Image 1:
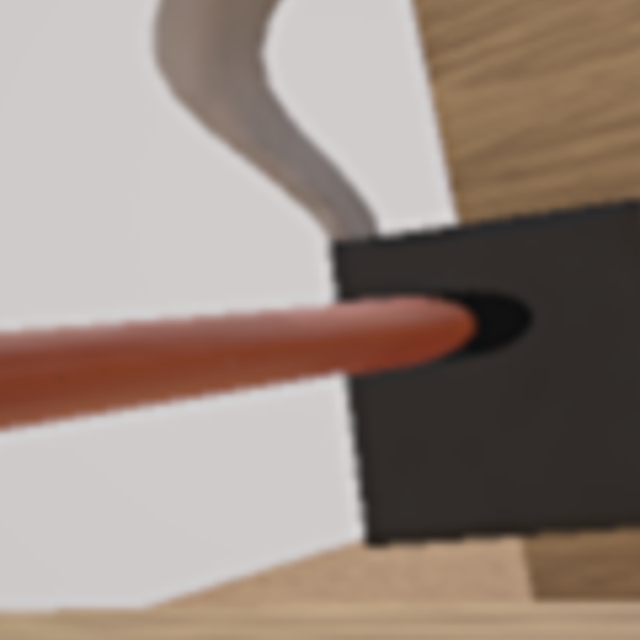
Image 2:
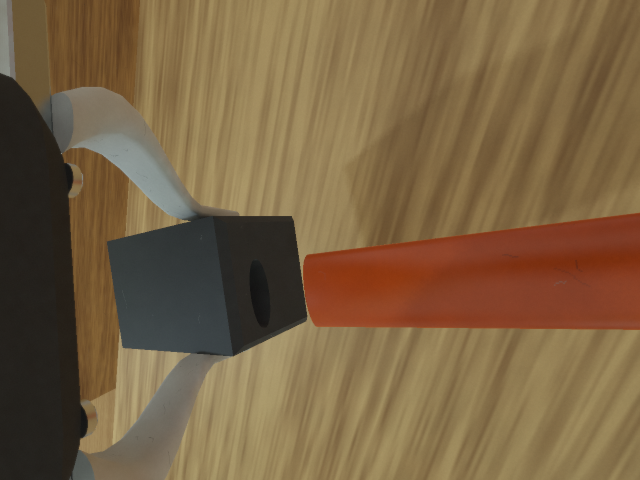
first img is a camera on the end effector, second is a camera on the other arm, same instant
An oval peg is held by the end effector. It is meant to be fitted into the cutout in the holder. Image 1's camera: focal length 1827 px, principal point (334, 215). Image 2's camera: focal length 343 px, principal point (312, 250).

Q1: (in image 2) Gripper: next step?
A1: It's lined up and straight, so guide it straight in.
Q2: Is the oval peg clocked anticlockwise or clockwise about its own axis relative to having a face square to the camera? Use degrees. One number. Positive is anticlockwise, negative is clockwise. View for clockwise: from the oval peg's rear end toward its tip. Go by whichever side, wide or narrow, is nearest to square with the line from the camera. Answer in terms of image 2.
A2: 9
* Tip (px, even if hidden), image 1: (389, 333)
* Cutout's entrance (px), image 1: (448, 326)
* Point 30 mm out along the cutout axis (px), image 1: (330, 340)
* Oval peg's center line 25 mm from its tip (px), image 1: (275, 347)
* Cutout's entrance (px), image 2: (260, 293)
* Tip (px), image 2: (310, 290)
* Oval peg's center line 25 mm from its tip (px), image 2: (410, 284)
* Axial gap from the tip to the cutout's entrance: 16.2 mm
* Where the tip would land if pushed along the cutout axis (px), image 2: (260, 293)
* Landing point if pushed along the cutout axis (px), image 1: (448, 326)
